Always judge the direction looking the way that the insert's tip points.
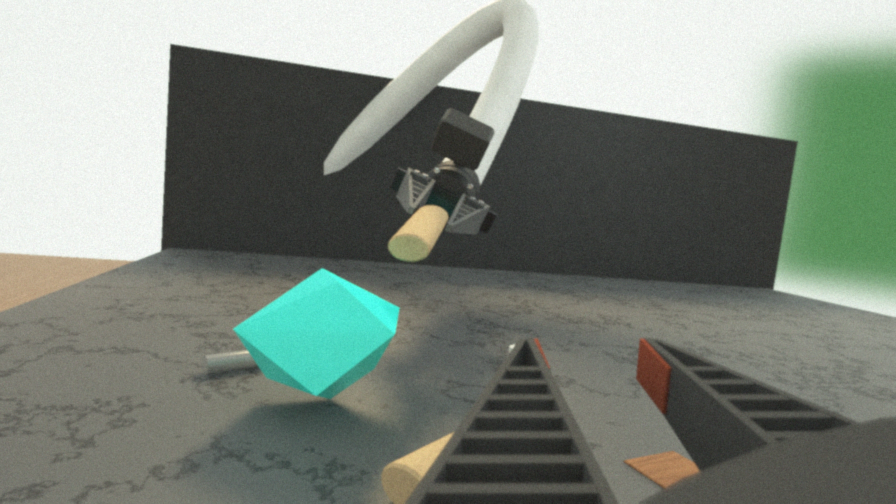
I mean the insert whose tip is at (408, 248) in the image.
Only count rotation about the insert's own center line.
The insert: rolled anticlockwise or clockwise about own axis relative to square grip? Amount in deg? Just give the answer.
Clockwise, 20 degrees
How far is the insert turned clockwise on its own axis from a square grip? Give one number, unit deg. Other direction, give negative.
20
